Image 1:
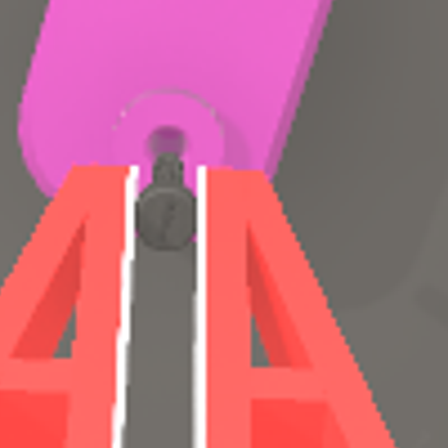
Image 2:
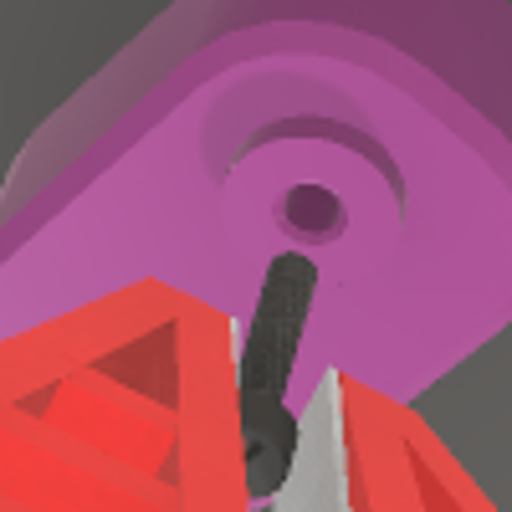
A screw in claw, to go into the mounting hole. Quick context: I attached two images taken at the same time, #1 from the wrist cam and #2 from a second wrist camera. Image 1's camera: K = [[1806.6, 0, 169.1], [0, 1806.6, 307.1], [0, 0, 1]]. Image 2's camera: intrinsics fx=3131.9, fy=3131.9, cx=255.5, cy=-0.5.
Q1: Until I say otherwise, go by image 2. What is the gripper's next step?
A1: It's lined up and straight, so guide it straight in.
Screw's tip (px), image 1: (167, 166)
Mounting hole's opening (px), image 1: (168, 147)
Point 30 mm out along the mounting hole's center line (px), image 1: (165, 238)
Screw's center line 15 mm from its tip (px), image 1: (166, 211)
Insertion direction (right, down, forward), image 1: [0.01, -0.34, 0.94]
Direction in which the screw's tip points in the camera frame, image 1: [0.01, -0.34, 0.94]
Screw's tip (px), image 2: (293, 271)
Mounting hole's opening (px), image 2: (310, 213)
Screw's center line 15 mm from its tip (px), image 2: (246, 430)
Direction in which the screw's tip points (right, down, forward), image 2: [0.18, -0.51, 0.84]
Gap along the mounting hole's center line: 6.2 mm
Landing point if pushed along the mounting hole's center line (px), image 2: (311, 211)
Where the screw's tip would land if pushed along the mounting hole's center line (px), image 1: (168, 149)
